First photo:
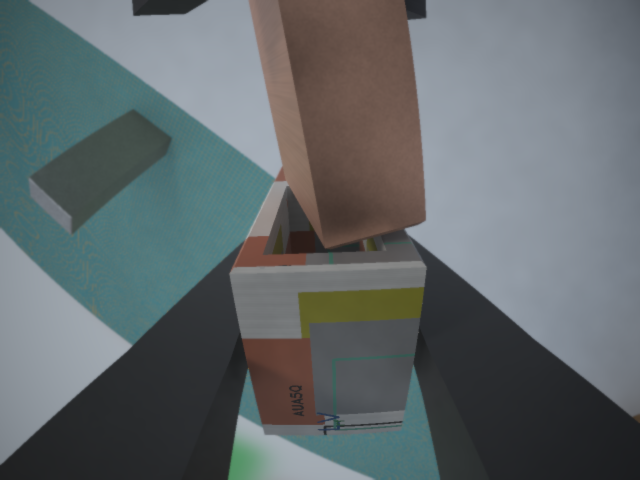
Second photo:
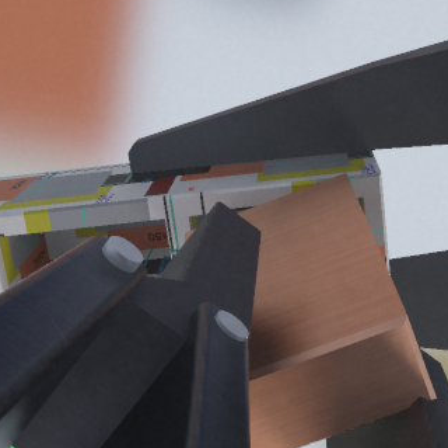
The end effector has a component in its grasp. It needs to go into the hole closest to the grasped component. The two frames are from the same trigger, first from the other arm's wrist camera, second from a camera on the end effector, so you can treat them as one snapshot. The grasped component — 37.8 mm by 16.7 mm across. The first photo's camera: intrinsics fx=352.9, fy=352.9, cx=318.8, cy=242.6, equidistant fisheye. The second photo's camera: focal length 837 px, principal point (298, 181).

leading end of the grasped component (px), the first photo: (341, 199)
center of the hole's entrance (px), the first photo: (323, 209)
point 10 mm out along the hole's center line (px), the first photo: (321, 160)
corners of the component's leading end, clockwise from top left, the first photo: (290, 183), (348, 169), (418, 224), (330, 249)
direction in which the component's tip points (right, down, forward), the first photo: [0.17, 0.86, 0.47]
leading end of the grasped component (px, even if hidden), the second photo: (278, 233)
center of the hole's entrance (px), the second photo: (280, 245)
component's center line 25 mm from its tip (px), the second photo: (288, 287)
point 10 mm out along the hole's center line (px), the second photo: (280, 261)
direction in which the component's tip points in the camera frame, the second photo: [-0.10, -0.37, 0.92]
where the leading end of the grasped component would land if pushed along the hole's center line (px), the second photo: (278, 230)
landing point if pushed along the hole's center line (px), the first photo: (341, 208)
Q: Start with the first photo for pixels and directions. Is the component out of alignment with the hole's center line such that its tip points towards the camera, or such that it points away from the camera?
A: away
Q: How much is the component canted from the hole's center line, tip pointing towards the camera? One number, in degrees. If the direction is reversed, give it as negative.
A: -5
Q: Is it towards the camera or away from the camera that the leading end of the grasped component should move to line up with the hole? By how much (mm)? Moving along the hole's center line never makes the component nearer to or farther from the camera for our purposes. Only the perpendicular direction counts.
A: 0.2 mm towards
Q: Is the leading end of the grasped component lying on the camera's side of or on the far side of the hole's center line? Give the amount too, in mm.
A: 0.2 mm to the far side
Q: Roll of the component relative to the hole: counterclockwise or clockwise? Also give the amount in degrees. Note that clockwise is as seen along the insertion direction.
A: 14 degrees counterclockwise
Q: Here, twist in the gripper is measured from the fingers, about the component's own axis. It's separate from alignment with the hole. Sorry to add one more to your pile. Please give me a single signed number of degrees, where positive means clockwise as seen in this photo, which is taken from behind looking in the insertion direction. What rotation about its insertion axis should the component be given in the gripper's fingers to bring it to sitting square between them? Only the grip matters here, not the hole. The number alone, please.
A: -32
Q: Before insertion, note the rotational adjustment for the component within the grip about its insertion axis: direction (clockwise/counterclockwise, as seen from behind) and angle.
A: Counterclockwise, 32°
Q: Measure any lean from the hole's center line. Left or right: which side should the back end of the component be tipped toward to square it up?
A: Right
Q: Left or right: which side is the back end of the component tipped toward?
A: Left
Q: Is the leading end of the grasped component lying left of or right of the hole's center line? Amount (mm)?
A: 3.7 mm right
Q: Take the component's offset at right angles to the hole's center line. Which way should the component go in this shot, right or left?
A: It should go left.
